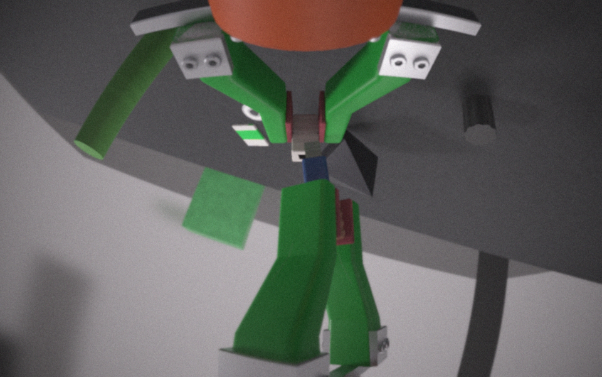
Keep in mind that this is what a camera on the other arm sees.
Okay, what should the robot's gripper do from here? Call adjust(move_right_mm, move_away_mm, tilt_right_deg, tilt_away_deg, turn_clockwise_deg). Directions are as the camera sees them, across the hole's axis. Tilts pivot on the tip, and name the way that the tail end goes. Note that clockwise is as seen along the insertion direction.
adjust(-3.1, 14.4, -6, 0, 7)

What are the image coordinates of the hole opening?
[305, 156]

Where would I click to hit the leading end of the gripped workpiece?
[312, 143]

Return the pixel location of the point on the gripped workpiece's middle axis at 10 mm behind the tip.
[314, 163]

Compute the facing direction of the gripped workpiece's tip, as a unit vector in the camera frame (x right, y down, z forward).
[-0.10, -0.92, 0.38]

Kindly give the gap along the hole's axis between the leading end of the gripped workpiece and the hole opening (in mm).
1.2 mm

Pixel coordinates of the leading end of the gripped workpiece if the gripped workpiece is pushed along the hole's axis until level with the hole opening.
[312, 141]

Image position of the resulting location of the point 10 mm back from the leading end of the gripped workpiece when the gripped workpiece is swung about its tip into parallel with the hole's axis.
[312, 163]
